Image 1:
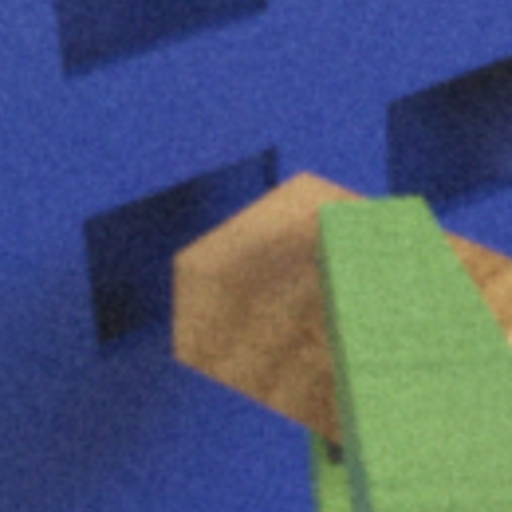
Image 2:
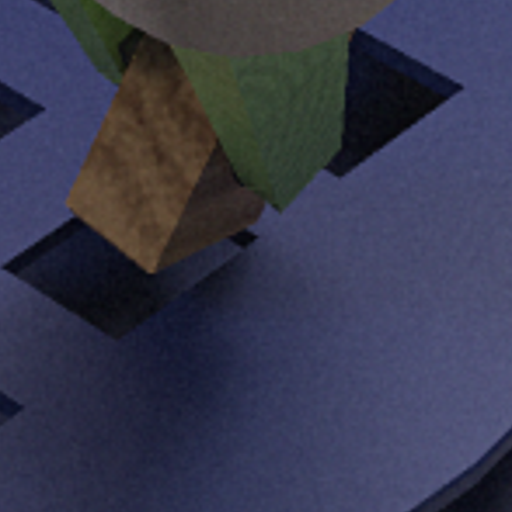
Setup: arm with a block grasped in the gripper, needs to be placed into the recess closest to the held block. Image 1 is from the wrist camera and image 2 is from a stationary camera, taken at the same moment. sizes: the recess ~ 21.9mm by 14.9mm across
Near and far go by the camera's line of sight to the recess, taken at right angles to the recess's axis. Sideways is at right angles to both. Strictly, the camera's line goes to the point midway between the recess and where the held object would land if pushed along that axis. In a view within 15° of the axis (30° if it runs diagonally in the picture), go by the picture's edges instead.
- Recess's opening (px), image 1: [188, 252]
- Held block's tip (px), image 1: [232, 261]
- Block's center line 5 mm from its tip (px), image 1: [274, 280]
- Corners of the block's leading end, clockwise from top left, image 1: [174, 256], [289, 180], [285, 264], [174, 342]
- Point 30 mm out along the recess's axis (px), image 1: [403, 373]
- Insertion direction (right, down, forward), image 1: [-0.48, -0.37, 0.79]
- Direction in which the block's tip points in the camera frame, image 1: [-0.70, -0.40, 0.59]
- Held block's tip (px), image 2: [159, 220]
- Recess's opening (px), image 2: [131, 251]
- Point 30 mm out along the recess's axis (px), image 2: [160, 9]
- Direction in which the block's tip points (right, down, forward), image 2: [-0.35, 0.79, 0.51]
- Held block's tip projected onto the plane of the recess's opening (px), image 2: [156, 242]
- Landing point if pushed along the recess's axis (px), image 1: [213, 250]

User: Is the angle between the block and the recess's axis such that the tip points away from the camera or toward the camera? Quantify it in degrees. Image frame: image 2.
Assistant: Toward, 7 degrees

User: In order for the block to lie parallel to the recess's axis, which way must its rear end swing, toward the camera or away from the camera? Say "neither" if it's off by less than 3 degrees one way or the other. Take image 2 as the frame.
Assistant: Toward

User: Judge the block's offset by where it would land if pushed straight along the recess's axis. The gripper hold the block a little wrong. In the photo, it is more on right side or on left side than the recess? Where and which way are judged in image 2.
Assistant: Right side

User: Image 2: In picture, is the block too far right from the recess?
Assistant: Yes

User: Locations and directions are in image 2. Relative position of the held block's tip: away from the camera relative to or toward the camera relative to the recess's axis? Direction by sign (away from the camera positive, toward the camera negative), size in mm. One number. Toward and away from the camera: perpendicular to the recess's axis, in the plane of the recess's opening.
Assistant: 1.8

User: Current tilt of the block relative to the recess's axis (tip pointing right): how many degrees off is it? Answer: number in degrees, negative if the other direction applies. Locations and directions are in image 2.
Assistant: -16
